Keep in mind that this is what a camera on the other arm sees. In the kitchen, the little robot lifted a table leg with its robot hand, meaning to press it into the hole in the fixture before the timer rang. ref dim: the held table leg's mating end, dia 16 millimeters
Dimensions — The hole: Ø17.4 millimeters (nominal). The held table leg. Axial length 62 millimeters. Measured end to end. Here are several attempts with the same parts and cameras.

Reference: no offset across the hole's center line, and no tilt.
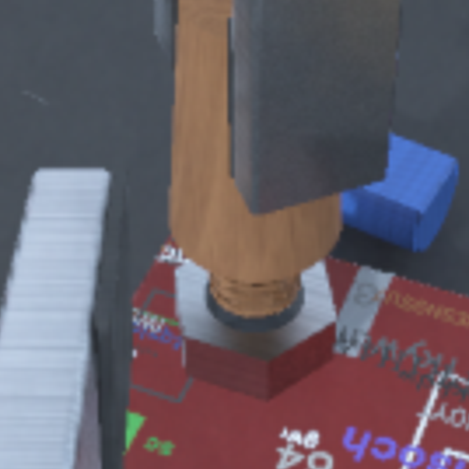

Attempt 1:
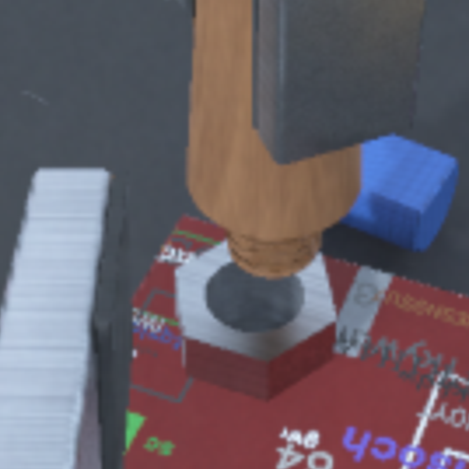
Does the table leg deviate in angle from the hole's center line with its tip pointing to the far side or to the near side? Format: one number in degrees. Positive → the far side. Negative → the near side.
0

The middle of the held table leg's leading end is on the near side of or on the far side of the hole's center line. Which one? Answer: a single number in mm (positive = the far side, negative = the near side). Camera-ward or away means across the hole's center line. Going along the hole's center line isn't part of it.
1

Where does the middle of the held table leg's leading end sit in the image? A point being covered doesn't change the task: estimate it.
(273, 245)

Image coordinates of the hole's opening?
(254, 294)

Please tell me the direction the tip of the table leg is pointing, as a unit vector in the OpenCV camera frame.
[0.02, 0.75, 0.66]

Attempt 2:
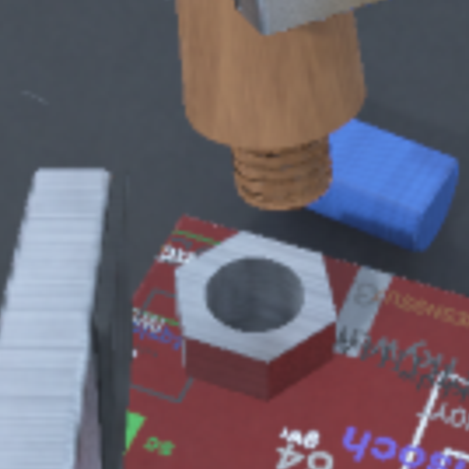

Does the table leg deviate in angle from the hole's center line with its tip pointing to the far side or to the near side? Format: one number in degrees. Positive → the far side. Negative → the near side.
-9

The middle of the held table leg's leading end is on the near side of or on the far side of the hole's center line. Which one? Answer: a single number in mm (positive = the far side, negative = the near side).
2

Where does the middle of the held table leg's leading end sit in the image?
(284, 183)

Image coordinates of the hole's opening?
(254, 294)

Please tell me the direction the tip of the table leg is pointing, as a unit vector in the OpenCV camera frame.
[0.12, 0.84, 0.53]

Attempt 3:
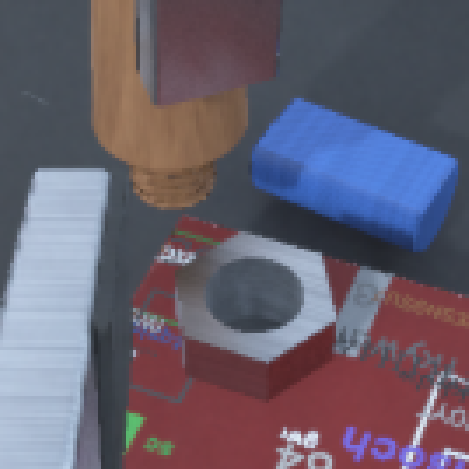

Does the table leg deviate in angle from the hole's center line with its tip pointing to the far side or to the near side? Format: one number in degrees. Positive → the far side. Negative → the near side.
0

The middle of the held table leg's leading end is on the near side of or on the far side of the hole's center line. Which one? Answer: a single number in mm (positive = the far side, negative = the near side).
28

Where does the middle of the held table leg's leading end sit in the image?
(173, 181)

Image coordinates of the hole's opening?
(254, 294)

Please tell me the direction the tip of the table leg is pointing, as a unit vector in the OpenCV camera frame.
[0.02, 0.75, 0.66]

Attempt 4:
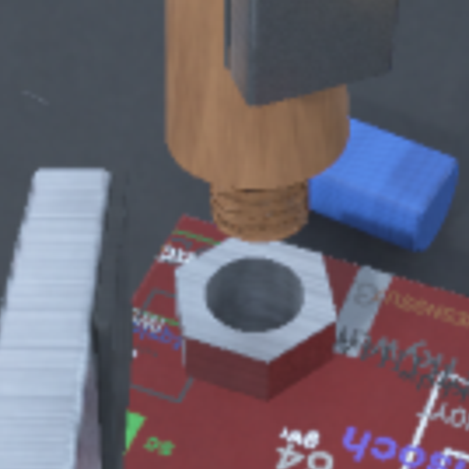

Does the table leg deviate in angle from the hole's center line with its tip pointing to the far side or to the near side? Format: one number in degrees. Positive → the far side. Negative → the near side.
-5

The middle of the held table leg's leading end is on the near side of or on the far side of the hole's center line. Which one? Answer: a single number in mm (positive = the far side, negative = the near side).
-2

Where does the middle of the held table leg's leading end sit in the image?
(260, 212)

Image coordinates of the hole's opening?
(254, 294)

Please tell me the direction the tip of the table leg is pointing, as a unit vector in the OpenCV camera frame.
[0.05, 0.81, 0.59]

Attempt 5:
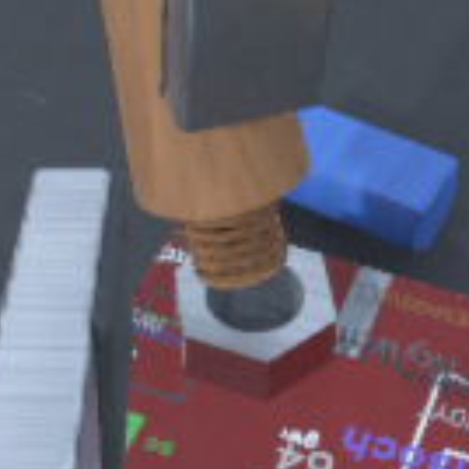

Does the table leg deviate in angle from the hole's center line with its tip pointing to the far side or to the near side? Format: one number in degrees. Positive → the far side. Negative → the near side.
-18

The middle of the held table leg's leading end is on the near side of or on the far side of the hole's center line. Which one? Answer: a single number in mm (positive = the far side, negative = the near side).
-7

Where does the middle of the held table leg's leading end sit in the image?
(241, 264)

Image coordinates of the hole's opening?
(254, 294)

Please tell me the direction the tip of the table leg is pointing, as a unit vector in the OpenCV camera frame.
[0.20, 0.90, 0.39]

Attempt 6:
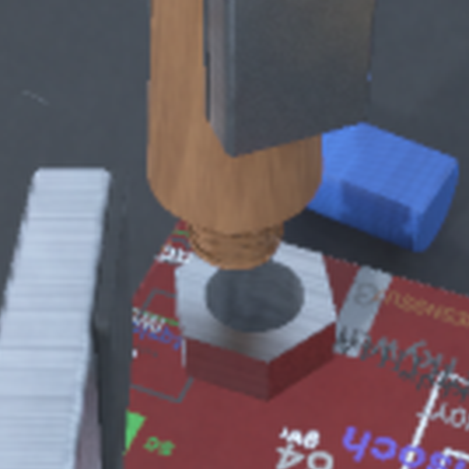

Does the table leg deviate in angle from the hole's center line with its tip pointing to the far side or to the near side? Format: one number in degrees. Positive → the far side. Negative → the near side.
0

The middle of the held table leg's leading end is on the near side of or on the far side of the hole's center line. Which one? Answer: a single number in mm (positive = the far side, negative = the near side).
2

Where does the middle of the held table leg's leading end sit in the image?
(235, 237)

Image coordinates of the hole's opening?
(254, 294)

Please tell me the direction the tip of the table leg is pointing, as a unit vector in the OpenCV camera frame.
[0.02, 0.75, 0.67]

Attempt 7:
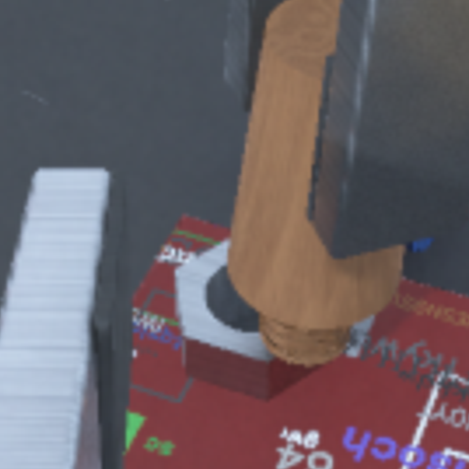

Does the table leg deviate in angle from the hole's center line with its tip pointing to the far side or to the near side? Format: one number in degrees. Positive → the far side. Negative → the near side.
-2

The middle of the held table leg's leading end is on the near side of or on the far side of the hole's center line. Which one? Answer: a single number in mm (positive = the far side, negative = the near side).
-9

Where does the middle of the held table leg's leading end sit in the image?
(304, 331)

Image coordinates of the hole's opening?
(254, 294)

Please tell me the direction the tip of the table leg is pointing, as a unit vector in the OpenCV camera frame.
[-0.04, 0.77, 0.63]
